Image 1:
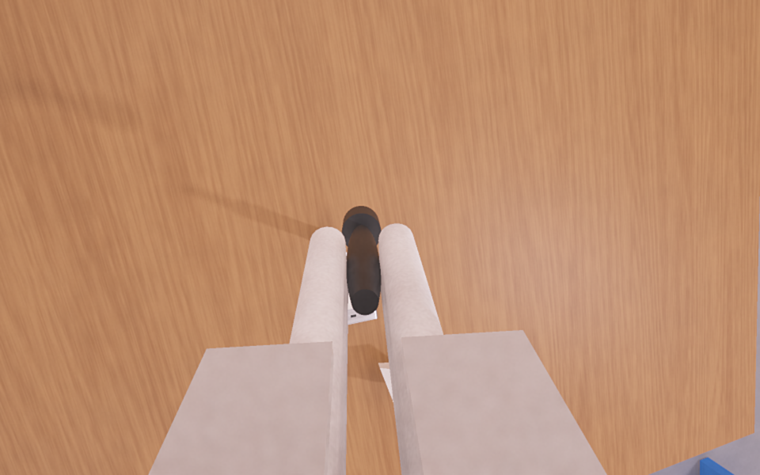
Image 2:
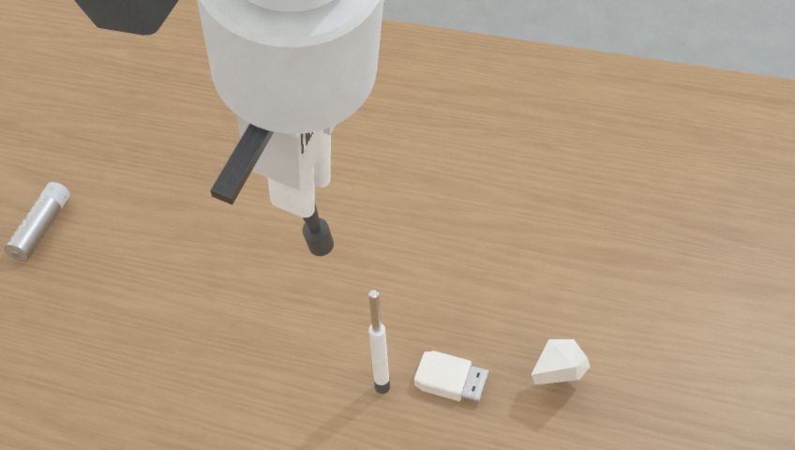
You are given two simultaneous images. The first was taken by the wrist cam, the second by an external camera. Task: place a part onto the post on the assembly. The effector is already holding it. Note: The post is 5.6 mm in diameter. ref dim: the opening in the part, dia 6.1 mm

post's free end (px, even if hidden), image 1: (352, 273)
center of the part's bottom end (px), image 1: (361, 223)
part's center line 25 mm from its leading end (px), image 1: (361, 237)
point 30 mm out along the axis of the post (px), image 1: (368, 292)
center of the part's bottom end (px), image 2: (321, 245)
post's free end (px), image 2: (373, 293)
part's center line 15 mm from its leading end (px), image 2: (316, 231)
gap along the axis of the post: 30.8 mm
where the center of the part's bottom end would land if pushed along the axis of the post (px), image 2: (326, 280)
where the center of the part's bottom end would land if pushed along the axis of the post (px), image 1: (345, 213)
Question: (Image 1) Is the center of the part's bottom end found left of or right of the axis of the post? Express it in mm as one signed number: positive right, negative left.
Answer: -3.0
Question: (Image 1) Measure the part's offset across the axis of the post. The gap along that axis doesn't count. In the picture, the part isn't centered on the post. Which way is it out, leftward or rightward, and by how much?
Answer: Leftward, 3.0 mm
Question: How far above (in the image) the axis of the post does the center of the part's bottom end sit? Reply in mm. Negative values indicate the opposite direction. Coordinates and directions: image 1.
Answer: 28.1
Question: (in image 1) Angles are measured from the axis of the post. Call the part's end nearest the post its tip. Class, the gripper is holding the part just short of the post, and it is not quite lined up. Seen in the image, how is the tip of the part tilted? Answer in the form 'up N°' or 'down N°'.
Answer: up 2°
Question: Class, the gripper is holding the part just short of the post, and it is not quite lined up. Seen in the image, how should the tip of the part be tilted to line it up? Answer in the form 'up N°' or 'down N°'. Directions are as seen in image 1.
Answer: down 2°
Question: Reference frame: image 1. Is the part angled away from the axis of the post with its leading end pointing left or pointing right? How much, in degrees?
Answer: 12° right
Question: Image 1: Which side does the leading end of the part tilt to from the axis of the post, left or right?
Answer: right
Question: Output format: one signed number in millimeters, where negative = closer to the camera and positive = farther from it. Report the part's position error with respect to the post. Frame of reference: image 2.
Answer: 13.2
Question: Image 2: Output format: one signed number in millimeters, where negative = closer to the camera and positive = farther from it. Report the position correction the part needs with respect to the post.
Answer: -13.2
